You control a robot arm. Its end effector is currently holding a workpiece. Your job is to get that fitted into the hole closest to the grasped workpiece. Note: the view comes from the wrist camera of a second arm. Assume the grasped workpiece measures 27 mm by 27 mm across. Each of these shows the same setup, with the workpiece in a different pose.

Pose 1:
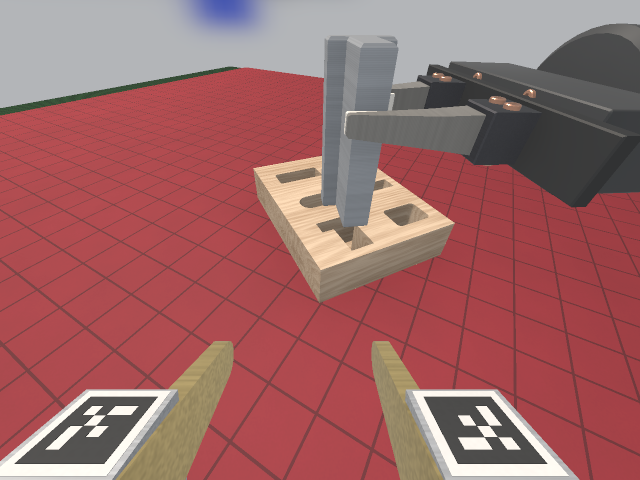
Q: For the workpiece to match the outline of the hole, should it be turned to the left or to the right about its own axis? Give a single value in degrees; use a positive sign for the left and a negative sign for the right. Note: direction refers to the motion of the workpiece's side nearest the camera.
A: -18
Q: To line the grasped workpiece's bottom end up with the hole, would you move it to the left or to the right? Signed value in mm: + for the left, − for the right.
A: -1.4
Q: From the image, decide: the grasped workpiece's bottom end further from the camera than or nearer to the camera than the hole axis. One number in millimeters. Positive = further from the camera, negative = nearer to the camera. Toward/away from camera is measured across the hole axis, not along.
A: 1.9
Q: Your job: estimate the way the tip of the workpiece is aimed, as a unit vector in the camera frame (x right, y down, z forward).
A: [-0.02, 0.74, 0.67]
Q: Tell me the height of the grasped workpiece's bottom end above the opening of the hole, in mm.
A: 11.9 mm

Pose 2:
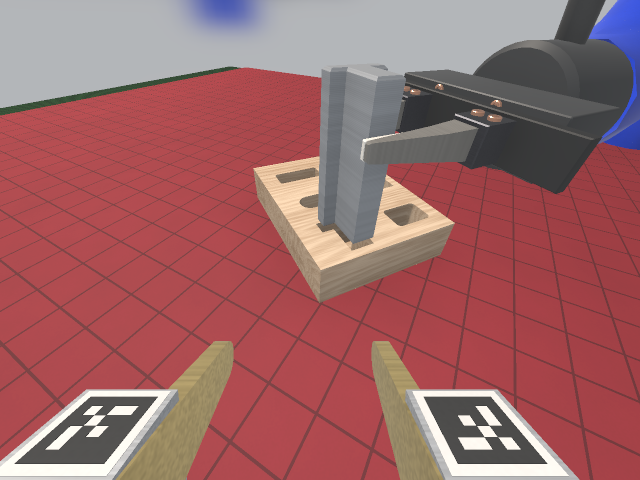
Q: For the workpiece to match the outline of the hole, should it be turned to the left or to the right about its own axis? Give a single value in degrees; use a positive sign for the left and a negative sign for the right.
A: 0
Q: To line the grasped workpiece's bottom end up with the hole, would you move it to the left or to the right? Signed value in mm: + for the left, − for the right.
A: 0.0
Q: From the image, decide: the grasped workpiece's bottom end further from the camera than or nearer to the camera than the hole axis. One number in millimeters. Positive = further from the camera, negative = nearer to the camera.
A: 0.0
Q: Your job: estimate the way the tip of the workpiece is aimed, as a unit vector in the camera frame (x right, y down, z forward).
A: [-0.03, 0.75, 0.66]
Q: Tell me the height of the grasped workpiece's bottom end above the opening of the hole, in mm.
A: 2.6 mm

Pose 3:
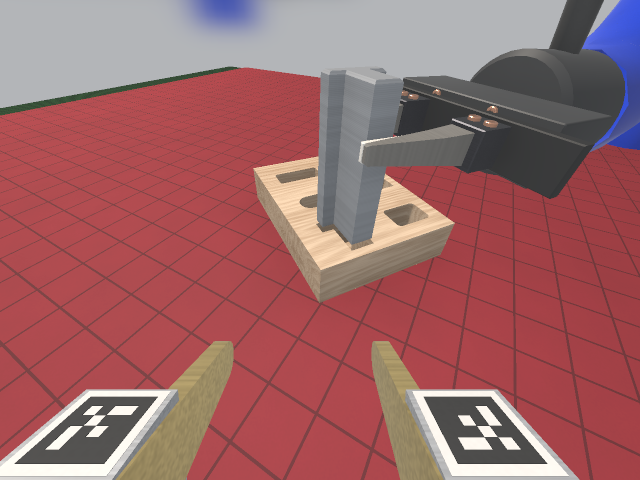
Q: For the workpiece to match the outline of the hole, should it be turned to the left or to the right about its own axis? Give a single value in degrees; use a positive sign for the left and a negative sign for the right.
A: 0
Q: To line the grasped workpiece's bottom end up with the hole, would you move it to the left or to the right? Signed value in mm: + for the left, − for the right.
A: -0.7
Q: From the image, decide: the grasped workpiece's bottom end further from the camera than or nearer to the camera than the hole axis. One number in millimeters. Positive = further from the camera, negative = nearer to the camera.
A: 0.4
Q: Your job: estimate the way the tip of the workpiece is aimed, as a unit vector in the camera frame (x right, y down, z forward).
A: [-0.03, 0.75, 0.66]
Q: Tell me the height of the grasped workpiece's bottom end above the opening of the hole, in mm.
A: 1.5 mm

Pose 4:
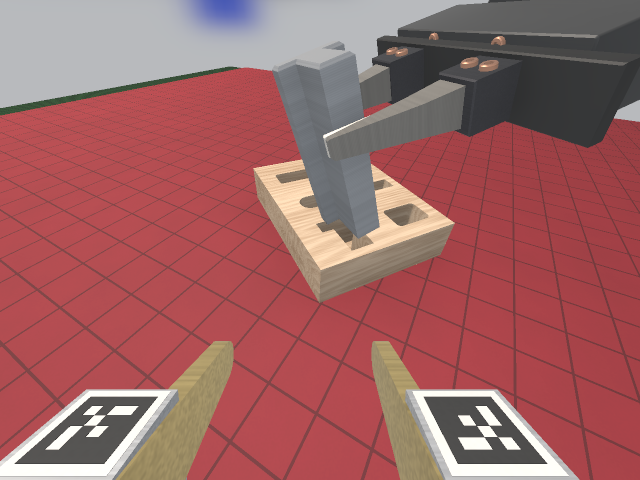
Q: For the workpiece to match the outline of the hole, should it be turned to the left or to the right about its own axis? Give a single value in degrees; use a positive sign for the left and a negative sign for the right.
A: -1
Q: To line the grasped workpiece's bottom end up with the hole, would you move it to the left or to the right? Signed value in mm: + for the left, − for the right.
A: 2.5
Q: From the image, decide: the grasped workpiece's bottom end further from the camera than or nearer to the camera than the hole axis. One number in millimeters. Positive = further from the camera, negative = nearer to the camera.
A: -4.0
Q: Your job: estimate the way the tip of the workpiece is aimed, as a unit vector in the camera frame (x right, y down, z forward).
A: [0.26, 0.68, 0.68]
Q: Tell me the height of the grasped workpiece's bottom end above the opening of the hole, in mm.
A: 10.9 mm

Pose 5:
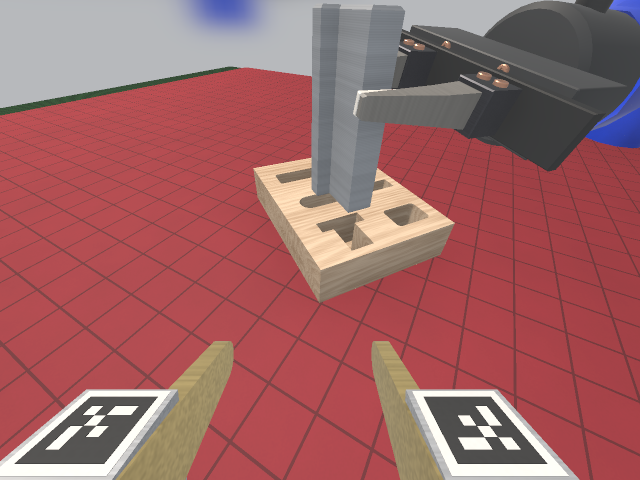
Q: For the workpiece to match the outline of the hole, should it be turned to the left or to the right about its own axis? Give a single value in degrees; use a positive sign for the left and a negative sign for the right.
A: -1
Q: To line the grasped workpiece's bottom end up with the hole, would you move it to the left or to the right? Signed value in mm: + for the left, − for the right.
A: -4.3
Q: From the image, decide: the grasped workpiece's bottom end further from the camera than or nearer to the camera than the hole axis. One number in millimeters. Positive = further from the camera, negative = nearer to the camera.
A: 1.6
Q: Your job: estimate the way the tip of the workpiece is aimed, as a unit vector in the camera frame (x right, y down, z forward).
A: [-0.03, 0.75, 0.66]
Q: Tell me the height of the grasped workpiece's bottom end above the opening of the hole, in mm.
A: 20.7 mm

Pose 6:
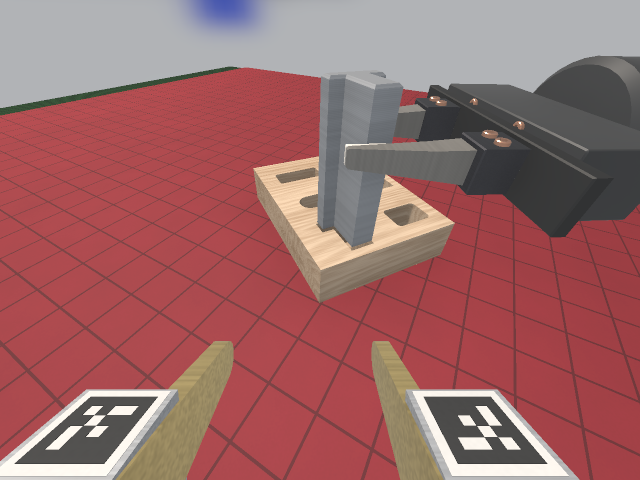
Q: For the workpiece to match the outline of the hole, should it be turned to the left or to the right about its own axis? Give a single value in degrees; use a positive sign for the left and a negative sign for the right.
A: 0
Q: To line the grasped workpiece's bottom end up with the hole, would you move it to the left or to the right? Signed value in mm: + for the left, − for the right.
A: -0.3
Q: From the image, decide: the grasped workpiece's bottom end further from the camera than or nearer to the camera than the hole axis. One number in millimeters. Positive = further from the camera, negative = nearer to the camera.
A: 0.2
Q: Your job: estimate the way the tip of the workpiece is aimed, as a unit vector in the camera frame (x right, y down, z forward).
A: [-0.03, 0.75, 0.66]
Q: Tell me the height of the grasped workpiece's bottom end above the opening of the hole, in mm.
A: 0.2 mm

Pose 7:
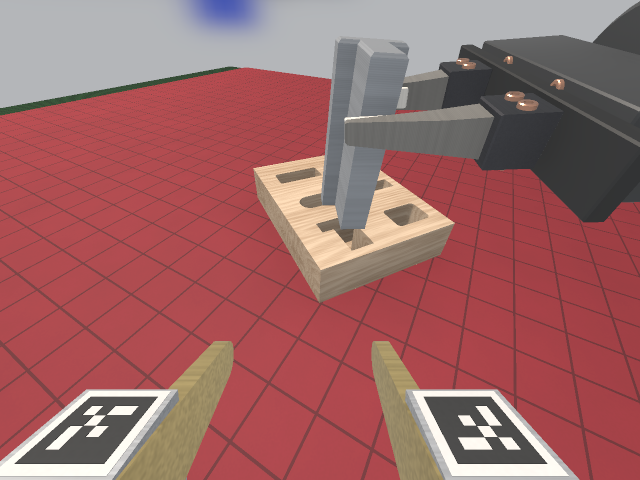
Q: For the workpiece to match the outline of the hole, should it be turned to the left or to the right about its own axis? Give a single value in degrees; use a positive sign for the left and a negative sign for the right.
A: -20
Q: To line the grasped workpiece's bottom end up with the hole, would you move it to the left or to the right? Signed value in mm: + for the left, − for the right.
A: -2.1
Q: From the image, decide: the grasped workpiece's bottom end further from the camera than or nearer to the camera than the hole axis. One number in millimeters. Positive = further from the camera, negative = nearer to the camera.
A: 1.9
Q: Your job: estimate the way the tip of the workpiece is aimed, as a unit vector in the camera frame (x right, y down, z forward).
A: [-0.07, 0.70, 0.71]
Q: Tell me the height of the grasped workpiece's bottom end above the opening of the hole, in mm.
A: 10.8 mm

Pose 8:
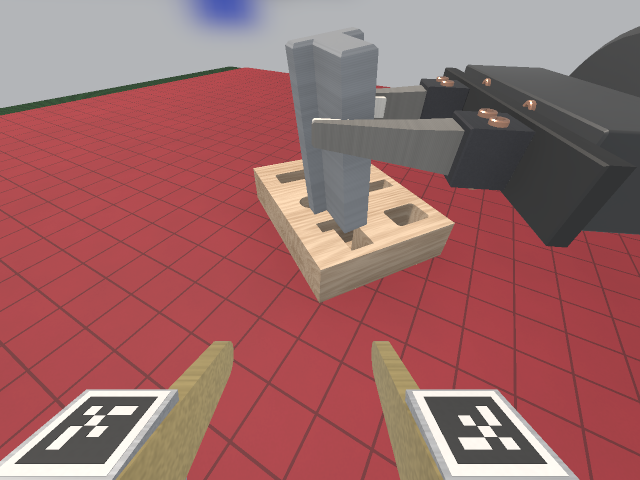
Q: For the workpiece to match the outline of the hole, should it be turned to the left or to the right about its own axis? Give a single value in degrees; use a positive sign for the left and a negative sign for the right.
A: -1
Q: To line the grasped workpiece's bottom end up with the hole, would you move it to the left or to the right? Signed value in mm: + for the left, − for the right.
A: -4.6
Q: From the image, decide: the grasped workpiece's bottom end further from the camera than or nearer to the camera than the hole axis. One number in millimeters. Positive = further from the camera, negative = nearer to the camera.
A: -2.8
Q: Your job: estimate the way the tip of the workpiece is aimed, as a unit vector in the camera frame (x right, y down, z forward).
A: [0.08, 0.66, 0.74]
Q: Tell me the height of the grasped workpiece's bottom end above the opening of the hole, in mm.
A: 13.2 mm
